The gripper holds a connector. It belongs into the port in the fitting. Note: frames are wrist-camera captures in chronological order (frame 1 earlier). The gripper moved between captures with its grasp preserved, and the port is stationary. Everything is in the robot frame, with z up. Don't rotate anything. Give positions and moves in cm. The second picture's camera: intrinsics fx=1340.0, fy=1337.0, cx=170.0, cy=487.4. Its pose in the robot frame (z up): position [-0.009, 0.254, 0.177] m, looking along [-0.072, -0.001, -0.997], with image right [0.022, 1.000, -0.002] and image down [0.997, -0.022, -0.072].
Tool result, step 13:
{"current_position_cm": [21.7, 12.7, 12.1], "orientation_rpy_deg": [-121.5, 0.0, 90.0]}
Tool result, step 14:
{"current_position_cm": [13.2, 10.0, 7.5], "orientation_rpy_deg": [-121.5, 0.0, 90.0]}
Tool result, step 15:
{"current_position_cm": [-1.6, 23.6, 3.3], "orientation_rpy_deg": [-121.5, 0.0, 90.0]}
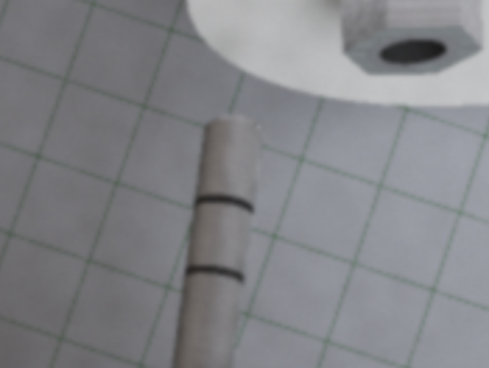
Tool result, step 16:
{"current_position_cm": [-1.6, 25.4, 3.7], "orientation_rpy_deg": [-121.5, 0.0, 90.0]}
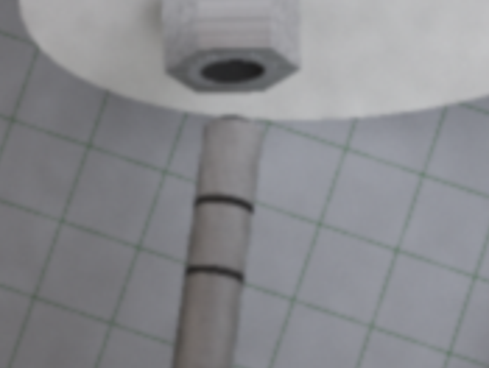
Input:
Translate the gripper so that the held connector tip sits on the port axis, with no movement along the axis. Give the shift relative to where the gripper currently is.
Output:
[0.0, 0.0, 0.3]
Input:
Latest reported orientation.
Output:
[-121.5, 0.0, 90.0]
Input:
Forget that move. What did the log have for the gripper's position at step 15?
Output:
[-1.6, 23.6, 3.3]
